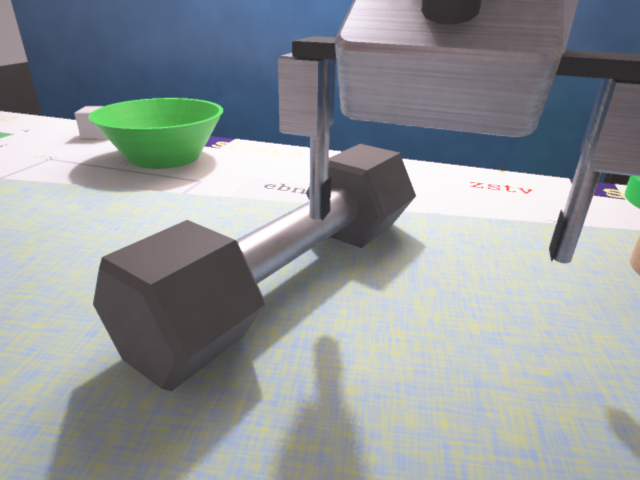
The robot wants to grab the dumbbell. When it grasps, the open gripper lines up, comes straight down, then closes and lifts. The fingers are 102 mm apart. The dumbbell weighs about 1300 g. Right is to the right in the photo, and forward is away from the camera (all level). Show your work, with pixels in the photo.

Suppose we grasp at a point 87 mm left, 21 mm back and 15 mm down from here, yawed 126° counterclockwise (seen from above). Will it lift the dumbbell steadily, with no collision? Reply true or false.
Open fingertips: (225, 231) and (256, 365)
Their height above the table: 30 mm
Way in: clear.
The fingers overlap it by 23 mm from their tips.
They meet a corner or a slope.
That's too steep for friction to hold.
Answer: false
